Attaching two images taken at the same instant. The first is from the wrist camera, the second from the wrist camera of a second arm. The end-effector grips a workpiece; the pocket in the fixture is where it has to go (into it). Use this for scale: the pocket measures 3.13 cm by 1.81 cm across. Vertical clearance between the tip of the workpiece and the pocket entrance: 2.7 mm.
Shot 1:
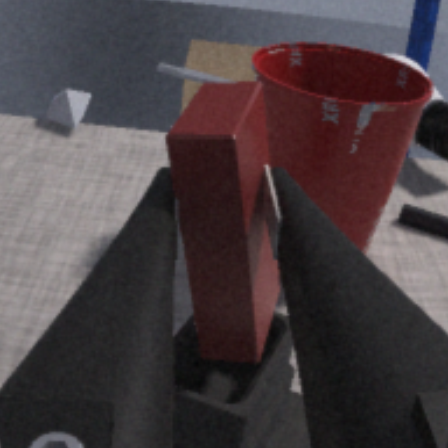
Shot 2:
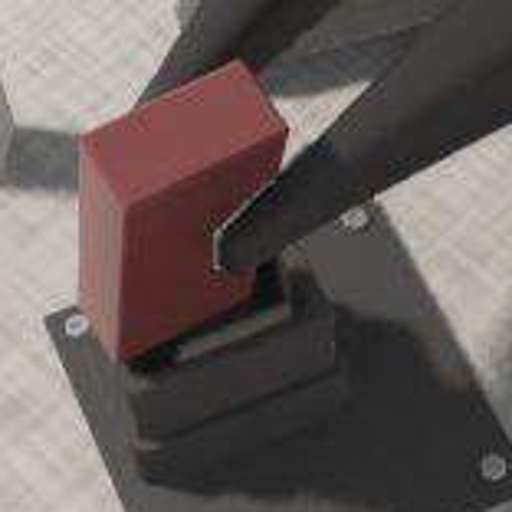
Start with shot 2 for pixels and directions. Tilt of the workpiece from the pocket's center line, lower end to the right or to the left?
Left

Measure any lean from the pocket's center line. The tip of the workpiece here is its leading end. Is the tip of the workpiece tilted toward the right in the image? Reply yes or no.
no

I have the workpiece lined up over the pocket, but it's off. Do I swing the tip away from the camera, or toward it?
Toward the camera.

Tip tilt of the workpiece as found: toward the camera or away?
As found, the tip is tilted 9° away from the camera.

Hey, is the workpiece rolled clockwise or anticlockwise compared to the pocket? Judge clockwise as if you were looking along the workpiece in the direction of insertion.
Anticlockwise

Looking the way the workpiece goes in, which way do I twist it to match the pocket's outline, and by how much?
Clockwise, 9°

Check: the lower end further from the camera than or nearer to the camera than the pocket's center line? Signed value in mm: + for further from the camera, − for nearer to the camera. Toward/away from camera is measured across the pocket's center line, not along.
0

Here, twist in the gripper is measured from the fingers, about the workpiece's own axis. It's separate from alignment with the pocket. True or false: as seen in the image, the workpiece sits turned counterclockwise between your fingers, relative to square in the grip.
False

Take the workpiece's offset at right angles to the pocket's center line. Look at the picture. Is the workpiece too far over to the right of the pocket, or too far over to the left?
left

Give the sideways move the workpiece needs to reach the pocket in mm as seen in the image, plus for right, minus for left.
+7 mm
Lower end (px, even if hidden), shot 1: (242, 324)
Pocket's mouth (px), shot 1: (226, 347)
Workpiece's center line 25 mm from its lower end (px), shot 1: (232, 237)
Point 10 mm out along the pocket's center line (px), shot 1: (231, 314)
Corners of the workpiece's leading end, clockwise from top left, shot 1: (230, 289), (277, 292), (256, 363), (203, 358)
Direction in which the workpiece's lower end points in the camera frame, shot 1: [0.14, 0.92, 0.38]
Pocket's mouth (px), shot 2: (205, 298)
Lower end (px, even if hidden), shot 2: (164, 300)
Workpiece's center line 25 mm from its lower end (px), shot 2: (172, 233)
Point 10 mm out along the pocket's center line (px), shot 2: (199, 266)
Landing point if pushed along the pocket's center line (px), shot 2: (166, 308)
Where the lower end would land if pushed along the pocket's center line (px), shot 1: (241, 332)
